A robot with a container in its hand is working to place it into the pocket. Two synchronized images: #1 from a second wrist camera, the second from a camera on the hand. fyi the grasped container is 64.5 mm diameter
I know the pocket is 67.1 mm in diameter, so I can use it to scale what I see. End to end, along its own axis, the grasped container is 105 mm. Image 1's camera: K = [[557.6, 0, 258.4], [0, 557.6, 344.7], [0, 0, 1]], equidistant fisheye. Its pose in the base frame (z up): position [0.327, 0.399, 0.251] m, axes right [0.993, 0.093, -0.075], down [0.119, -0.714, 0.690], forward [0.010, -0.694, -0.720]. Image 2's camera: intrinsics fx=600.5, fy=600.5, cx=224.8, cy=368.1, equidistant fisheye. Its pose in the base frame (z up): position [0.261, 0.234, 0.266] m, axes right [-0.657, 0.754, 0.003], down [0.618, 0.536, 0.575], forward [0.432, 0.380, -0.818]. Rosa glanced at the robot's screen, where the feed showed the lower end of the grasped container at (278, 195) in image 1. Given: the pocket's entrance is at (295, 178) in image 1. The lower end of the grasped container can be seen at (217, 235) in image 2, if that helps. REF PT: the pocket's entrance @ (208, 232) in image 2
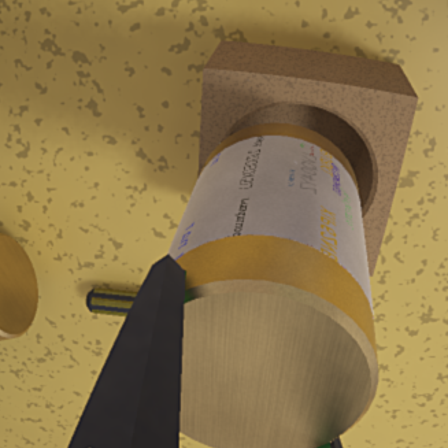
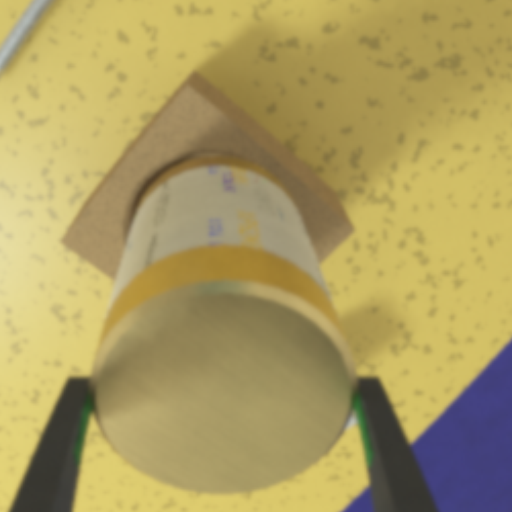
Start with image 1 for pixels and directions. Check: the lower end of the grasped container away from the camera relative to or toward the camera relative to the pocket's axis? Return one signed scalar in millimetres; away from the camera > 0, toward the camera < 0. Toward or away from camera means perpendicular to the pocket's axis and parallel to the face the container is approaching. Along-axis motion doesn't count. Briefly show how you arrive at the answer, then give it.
Image 1: leading end at (278, 195), pocket at (295, 178)
Image 2: leading end at (217, 235), pocket at (208, 232)
Let g be the gap along the axis, d the offset away from image 1's camera, and s the offset to the right in image 1
s ≈ -6.5 mm
In image 1 it looks 7.1 mm out along the axis: 0.45 g + 0.89 d + 0.03 s = 7.1
In image 2 it looks 0.8 mm out along the axis: 0.38 g - 0.52 d + 0.77 s = 0.8
Solving: g = 15.7 mm, d = 0.3 mm
=> 0.3
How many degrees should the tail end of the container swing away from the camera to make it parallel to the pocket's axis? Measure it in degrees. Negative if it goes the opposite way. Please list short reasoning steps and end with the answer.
If it were straight, the container would be seen about 28° from end-on
It's seen about 27° from end-on
Its tail end leans 28 - 27 = 1° toward the camera, so its leading end points away from the camera
=> 1
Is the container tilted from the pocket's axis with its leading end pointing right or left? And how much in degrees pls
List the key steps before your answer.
Leading end at (278, 195)
50 mm back along its center line: (268, 264)
If it were straight, that would be at (270, 267)
The difference has a component of 2.2 px left
At about 3.03 px/mm, that's 2.2 / 3.03 = 0.7 mm
Its tail end leans asin(0.7 / 50) = 1° that way, so its leading end points right
=> Right, 1°
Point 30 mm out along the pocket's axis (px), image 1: (293, 213)
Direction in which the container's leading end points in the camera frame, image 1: [0.09, -0.68, 0.73]
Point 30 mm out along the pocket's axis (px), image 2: (206, 263)
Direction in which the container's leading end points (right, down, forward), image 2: [-0.03, -0.57, 0.82]
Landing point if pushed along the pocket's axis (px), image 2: (217, 220)
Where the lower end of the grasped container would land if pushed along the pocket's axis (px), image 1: (279, 178)
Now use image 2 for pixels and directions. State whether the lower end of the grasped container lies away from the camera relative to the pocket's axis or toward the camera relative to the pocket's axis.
Toward
